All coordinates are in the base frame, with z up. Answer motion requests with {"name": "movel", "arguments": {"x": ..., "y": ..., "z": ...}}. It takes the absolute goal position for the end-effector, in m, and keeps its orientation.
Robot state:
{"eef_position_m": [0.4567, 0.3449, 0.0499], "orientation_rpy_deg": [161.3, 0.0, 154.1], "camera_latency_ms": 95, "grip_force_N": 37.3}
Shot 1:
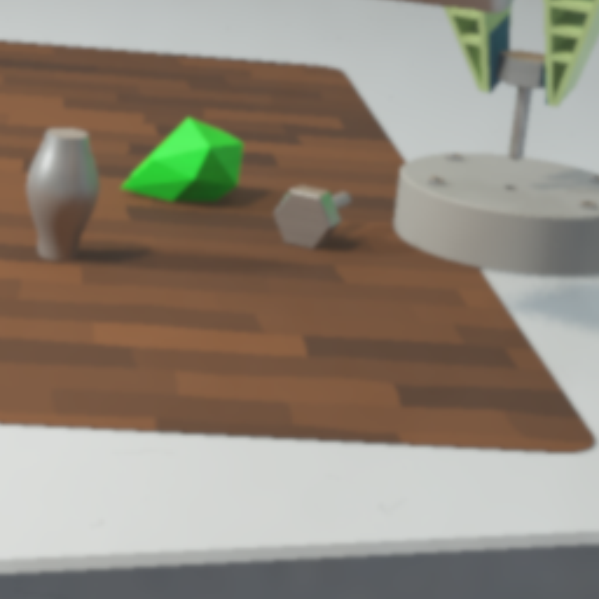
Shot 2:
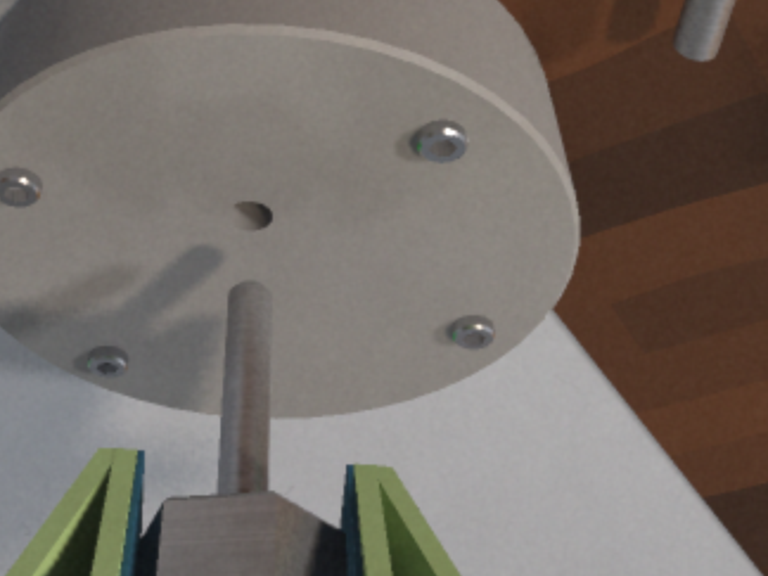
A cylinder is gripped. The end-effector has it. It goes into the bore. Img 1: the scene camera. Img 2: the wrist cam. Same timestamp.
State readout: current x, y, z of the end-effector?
[0.4567, 0.3449, 0.0499]
